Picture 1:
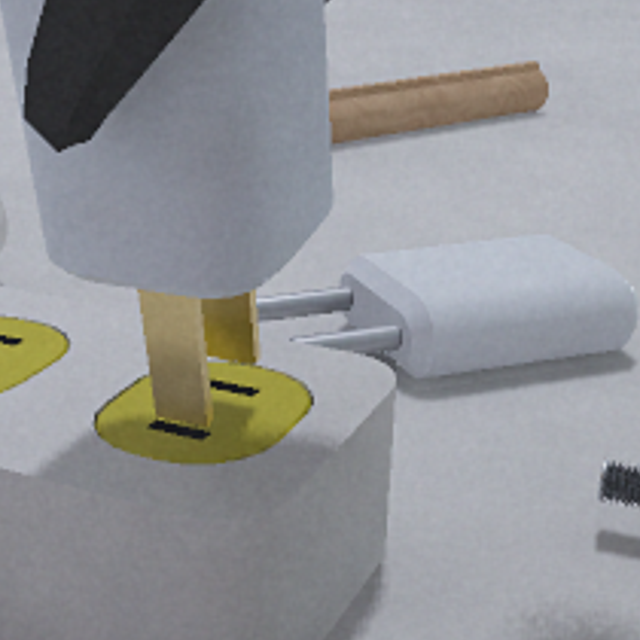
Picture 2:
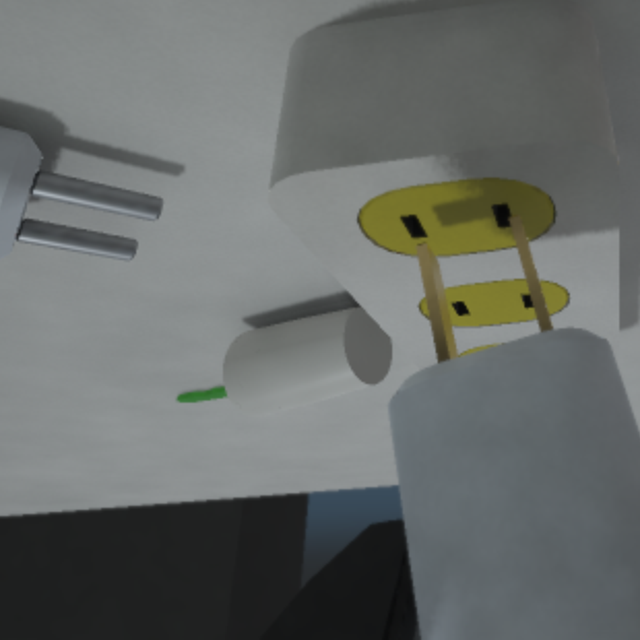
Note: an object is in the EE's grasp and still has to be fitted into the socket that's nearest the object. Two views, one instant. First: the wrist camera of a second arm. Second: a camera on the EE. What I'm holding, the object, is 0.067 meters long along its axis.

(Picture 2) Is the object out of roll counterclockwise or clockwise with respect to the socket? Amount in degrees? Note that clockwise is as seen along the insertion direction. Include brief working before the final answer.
Across its tip, its midline runs from [421, 253] to [522, 223]
Matched to the socket, that would run from [421, 252] to [522, 223]
So it's rolled about 1° counterclockwise
Answer: 1° counterclockwise

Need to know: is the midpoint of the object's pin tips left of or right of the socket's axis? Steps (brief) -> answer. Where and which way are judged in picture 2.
Tip at [472, 238], socket at [458, 221]
Gap along the axis ≈ 3.7 mm
Pushed straight in, it lands at [471, 214]
Its miss has a component of 13.1 px right
Scale that way ≈ 7.2 px/mm
Offset = 13.1 / 7.2 = 1.8 mm
Answer: right

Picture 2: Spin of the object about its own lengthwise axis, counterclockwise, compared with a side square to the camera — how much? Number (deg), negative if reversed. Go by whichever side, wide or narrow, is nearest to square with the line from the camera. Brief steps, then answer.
Across its tip, its midline runs from [421, 253] to [522, 223]
Square to the camera, that would run from [420, 251] to [522, 225]
So it's rolled about 6° counterclockwise
Answer: +6

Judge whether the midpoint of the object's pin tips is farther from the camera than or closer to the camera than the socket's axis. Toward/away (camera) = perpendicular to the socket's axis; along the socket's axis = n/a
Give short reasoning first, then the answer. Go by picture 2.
Picture 2: tip at [472, 238], socket at [458, 221]
Picture 1: tip at [210, 388], socket at [205, 408]
Let g be the gap along the axis, d the offset away from picture 2's camera, and s the offset to the right in picture 2
s ≈ 1.8 mm
In picture 2 it looks 2.3 mm out along the axis: 0.89 g + 0.46 d = 2.3
In picture 1 it looks 0.5 mm across the axis (right is positive): -0.79 d - 0.61 s = 0.5
Solving: g = 3.6 mm, d = -2.0 mm
Answer: closer

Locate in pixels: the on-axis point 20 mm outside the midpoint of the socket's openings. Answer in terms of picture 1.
[204, 241]

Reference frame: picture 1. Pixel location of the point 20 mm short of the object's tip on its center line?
[191, 227]

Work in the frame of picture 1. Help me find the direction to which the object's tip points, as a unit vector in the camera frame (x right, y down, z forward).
[0.11, 0.83, 0.55]

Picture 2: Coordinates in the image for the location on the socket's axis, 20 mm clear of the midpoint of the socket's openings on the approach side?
[461, 364]

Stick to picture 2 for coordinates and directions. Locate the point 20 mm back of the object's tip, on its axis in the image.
[507, 384]

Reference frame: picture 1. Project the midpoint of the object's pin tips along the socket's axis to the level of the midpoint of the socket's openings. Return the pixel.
[210, 418]

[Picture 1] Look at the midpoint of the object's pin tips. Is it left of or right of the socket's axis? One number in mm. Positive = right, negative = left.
+0.6

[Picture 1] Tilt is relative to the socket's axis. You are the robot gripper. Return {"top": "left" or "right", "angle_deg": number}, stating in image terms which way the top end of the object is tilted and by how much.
{"top": "left", "angle_deg": 5}
